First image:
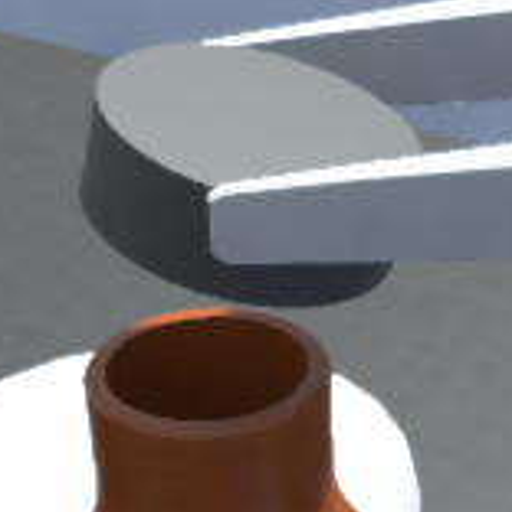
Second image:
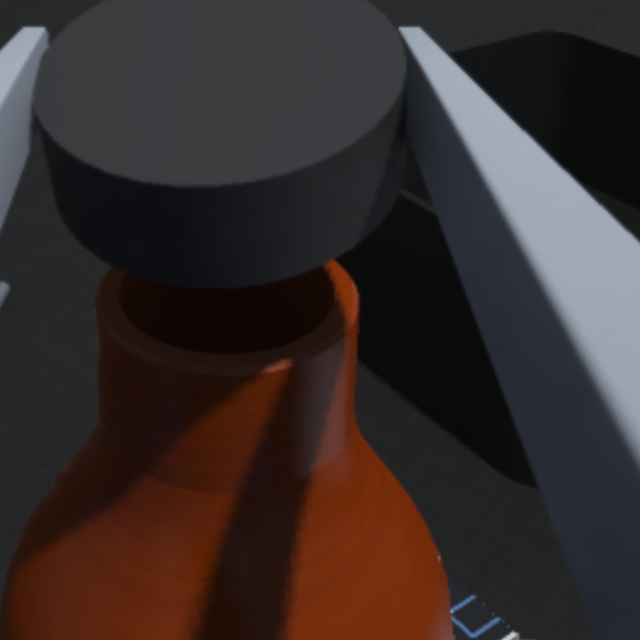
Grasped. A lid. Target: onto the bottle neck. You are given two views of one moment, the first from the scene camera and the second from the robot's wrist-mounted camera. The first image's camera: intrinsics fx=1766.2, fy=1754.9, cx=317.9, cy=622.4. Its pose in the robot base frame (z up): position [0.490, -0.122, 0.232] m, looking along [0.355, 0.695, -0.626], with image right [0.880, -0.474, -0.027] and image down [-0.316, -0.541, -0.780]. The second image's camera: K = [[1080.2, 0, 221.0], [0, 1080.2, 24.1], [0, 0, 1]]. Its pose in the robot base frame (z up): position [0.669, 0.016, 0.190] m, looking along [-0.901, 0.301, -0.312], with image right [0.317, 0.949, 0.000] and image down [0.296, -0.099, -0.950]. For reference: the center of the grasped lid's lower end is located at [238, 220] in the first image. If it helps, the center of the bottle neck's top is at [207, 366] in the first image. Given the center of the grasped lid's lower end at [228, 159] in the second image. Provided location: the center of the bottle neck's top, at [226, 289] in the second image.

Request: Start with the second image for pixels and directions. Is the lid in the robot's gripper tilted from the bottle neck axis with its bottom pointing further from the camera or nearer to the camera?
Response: Further
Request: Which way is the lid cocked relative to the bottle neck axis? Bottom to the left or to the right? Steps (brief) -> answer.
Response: Bottom at [228, 159]
10 mm back along its center line: [220, 84]
If it were straight, that would be at [228, 72]
The difference has a component of 8.2 px to the left
At about 9.72 px/mm, that's 8.2 / 9.72 = 0.8 mm
Its top leans asin(0.8 / 10) = 5° that way, so its bottom points to the right
Answer: Right
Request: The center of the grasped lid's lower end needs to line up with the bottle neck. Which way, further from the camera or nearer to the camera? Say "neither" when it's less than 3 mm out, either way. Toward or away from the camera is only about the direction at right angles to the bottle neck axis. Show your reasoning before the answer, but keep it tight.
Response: The second image: bottom at [228, 159], bottle neck at [226, 289]
The first image: bottom at [238, 220], bottle neck at [207, 366]
Let g be the gap along the axis, d the offset away from the second image's camera, and s the offset to the right in the second image
s ≈ 0.1 mm
In the second image it looks 13.4 mm out along the axis: 0.85 g + 0.53 d = 13.4
In the first image it looks 5.0 mm across the axis (right is positive): -1.0 d - 0.08 s = 5.0
Solving: g = 18.9 mm, d = -5.0 mm
Answer: Further
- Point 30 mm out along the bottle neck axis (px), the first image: [189, 134]
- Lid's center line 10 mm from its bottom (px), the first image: [257, 142]
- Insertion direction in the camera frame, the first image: [0.03, 0.78, 0.63]
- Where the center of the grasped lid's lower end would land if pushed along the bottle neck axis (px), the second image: [227, 313]
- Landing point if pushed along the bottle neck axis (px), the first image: [247, 361]
